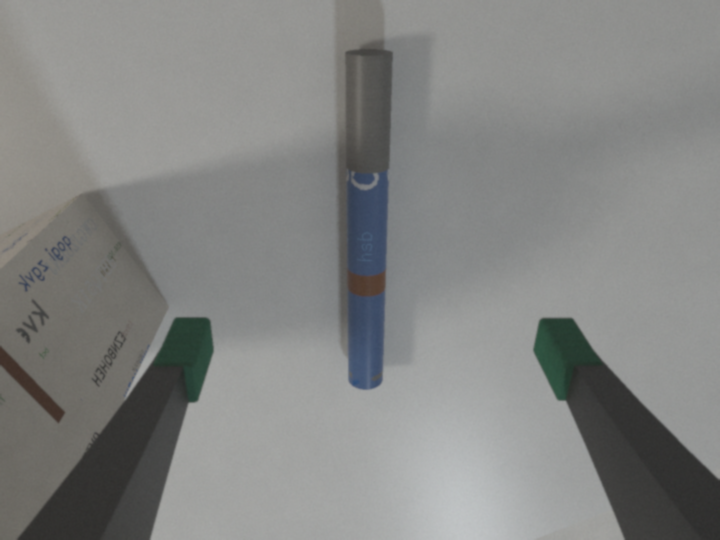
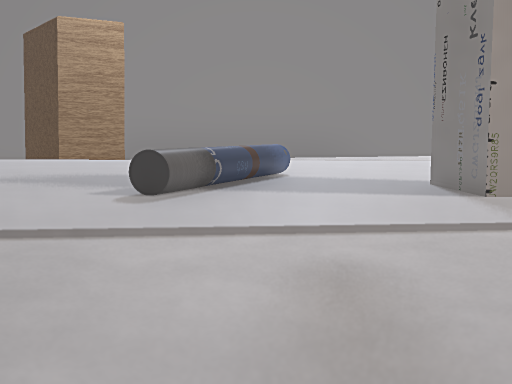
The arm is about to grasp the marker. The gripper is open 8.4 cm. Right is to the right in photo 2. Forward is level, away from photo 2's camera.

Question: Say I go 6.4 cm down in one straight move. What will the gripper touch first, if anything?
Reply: Nothing
